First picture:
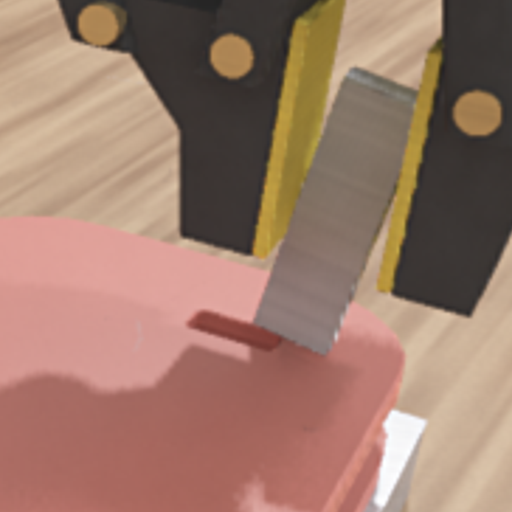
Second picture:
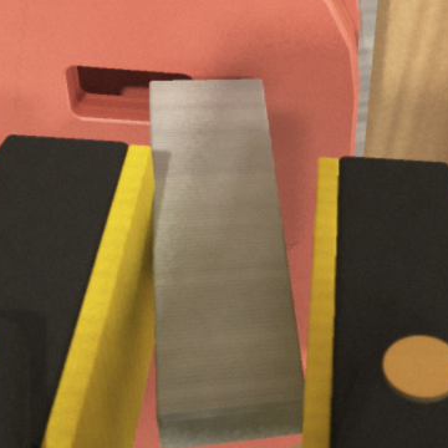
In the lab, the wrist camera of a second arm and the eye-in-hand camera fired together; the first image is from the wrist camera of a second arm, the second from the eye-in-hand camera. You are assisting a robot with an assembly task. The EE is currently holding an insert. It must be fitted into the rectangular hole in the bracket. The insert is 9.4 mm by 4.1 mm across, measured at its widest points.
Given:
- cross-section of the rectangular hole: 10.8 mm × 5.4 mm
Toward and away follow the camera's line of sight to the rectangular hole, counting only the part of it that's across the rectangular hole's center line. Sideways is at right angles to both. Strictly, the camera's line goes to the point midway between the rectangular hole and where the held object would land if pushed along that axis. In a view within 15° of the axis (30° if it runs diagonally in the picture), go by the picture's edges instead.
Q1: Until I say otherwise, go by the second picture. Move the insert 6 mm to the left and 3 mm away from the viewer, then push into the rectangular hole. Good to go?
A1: No. Tilt the insert's rear end 10° to the left and 2° toward the viewer, pivoting on its leading end. Then make that move, and guide it straight in.
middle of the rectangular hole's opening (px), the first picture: x=234, y=329
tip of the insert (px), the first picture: x=293, y=333
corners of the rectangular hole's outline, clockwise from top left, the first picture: x=199, y=308, x=284, y=333, x=271, y=352, x=184, y=325
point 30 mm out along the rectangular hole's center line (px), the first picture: x=276, y=94
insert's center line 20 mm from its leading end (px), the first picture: x=347, y=193
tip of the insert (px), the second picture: x=207, y=95
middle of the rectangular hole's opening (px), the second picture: x=131, y=97
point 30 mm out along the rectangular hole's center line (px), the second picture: x=51, y=359
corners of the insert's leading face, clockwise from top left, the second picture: x=148, y=78, x=262, y=76, x=262, y=112, x=152, y=115
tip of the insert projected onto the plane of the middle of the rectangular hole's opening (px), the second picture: x=208, y=89
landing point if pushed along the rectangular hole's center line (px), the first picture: x=291, y=340
